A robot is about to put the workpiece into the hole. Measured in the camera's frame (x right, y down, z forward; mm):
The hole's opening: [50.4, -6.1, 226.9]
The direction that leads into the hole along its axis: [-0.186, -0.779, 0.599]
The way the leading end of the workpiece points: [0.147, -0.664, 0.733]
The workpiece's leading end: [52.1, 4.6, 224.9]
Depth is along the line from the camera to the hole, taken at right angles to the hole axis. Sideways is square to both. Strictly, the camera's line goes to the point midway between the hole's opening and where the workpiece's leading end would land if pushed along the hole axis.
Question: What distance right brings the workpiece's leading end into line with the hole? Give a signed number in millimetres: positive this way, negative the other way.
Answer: 2.1
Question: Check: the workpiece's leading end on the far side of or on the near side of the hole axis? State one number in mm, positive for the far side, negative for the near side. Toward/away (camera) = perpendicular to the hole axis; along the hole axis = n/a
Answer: 4.5
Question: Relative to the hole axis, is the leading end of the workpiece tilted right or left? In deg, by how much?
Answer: 13° right
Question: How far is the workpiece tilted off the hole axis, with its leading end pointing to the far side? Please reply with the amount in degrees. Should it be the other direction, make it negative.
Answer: 17
